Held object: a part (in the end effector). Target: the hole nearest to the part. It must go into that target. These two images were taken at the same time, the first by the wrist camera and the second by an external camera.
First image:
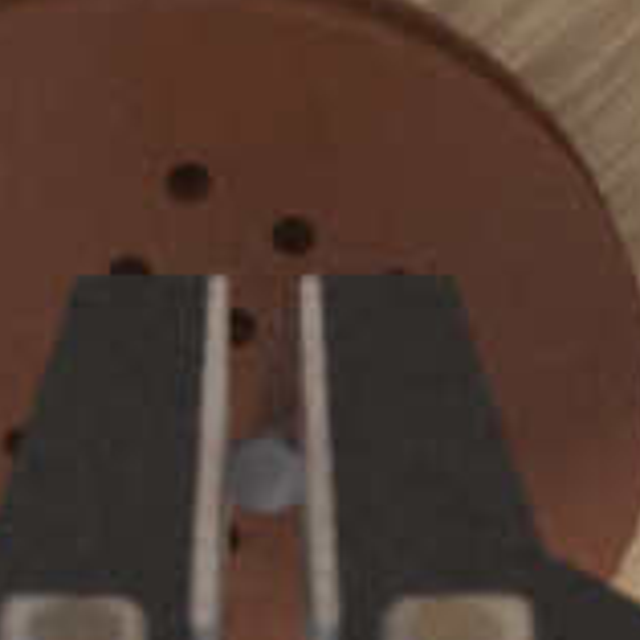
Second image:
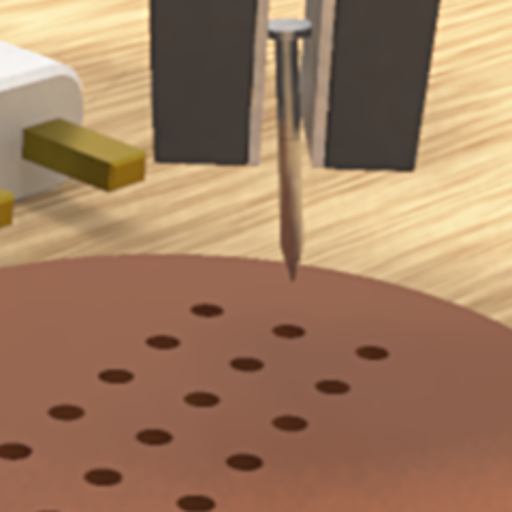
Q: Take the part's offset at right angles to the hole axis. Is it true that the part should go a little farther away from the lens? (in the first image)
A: No
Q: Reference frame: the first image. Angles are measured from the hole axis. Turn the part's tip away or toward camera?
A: toward
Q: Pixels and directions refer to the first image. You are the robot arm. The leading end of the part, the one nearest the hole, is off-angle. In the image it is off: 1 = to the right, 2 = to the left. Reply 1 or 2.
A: 1
